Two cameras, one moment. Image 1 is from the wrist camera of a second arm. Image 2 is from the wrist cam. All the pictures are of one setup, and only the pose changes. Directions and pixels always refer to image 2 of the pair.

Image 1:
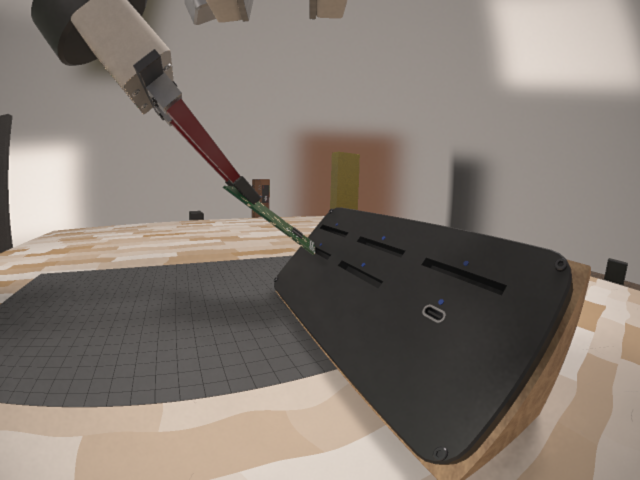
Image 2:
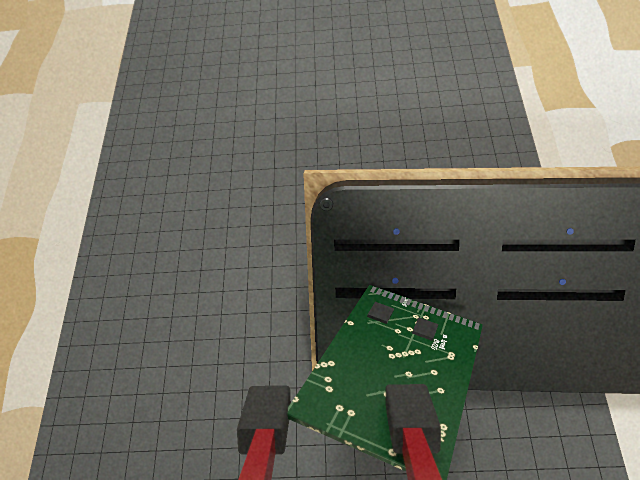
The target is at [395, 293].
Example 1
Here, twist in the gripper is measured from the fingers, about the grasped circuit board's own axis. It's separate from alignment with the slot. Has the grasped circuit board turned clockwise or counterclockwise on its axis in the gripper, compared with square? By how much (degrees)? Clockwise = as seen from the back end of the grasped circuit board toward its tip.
clockwise, 11 degrees
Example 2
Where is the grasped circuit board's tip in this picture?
[423, 305]

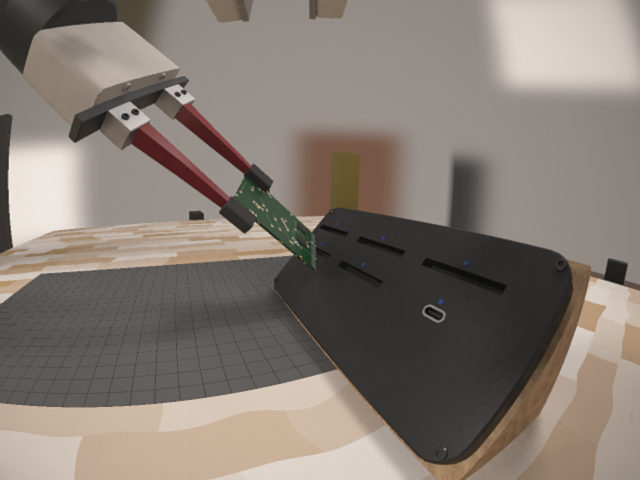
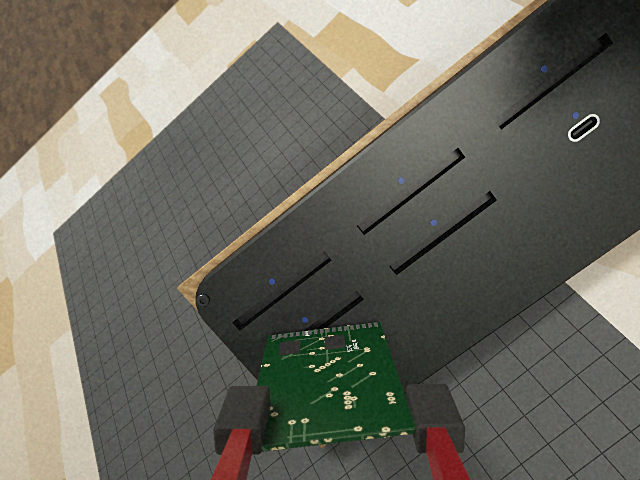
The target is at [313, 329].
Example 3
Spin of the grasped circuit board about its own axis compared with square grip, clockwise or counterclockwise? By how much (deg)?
counterclockwise, 6 degrees
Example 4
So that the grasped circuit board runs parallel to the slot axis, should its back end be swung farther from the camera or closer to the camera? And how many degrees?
farther, 2 degrees
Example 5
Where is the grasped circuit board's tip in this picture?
[324, 330]

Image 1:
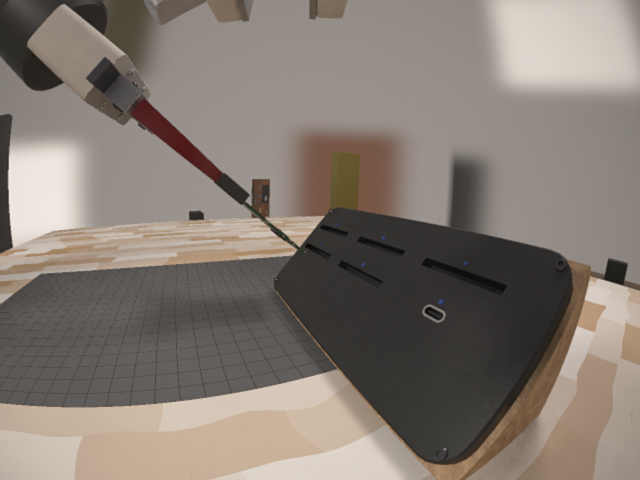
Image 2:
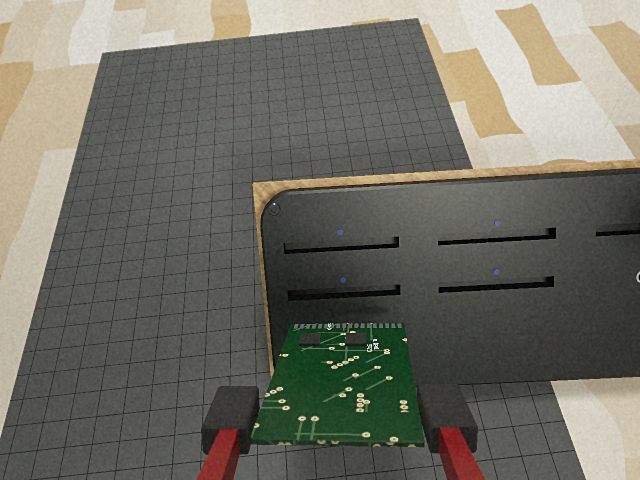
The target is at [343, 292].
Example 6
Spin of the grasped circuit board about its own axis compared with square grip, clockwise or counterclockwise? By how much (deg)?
counterclockwise, 1 degree
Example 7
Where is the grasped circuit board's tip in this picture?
[347, 325]

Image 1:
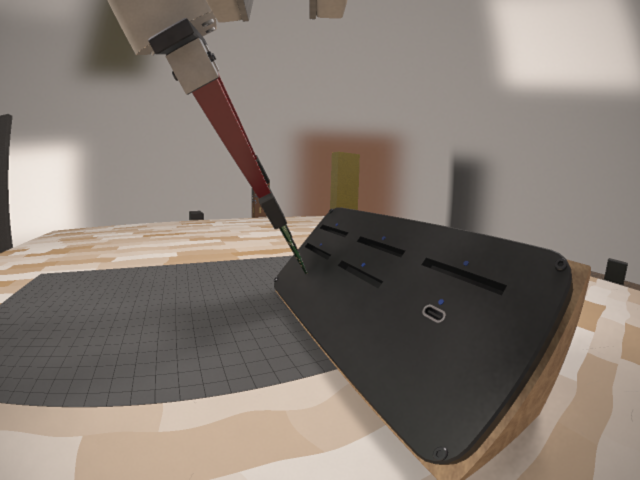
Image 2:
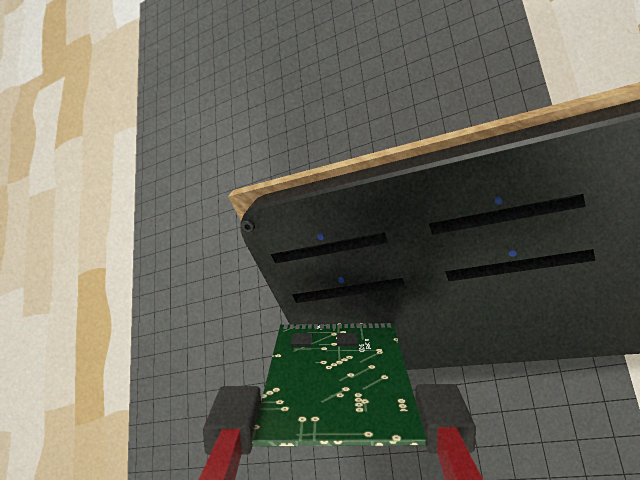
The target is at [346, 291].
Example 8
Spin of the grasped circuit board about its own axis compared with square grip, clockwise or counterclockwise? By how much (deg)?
0 degrees
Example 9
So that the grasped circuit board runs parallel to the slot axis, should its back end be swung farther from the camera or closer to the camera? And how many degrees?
farther, 25 degrees
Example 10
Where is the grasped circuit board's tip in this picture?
[336, 325]
